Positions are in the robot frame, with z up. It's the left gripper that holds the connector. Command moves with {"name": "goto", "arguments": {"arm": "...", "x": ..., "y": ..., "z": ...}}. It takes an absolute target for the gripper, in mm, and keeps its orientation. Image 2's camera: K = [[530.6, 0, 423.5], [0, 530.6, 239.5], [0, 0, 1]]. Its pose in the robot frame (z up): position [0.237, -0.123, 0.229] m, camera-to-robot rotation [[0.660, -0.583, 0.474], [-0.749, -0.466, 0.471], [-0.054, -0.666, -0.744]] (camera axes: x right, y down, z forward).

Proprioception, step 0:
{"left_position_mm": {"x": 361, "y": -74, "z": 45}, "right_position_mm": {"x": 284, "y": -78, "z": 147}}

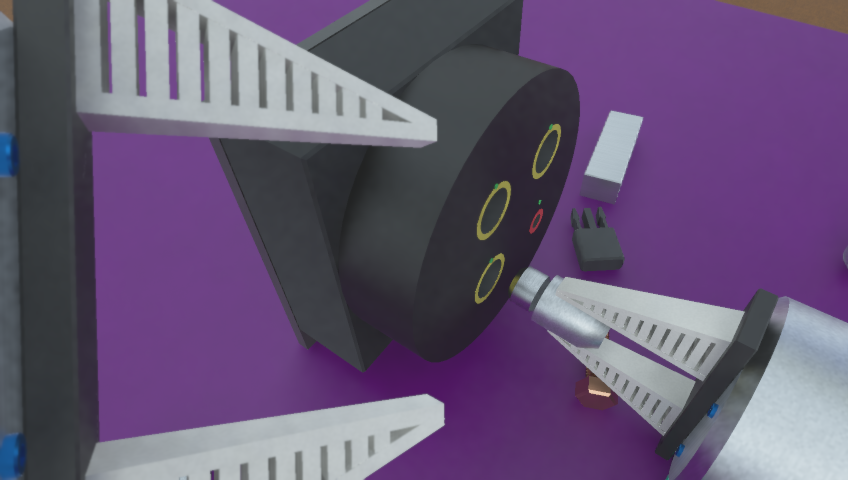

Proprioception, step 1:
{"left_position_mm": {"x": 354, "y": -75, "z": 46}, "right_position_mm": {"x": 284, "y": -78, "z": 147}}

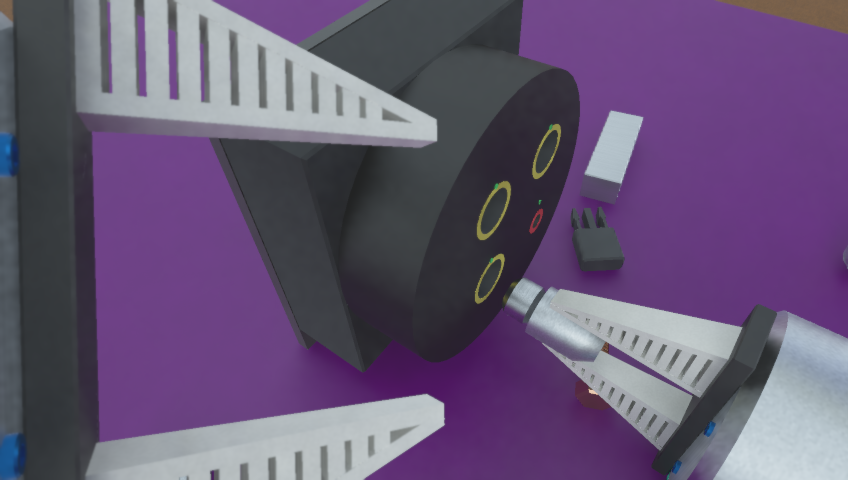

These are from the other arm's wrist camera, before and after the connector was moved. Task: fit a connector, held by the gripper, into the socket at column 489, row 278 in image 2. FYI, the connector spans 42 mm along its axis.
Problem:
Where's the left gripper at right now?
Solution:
{"x": 354, "y": -75, "z": 46}
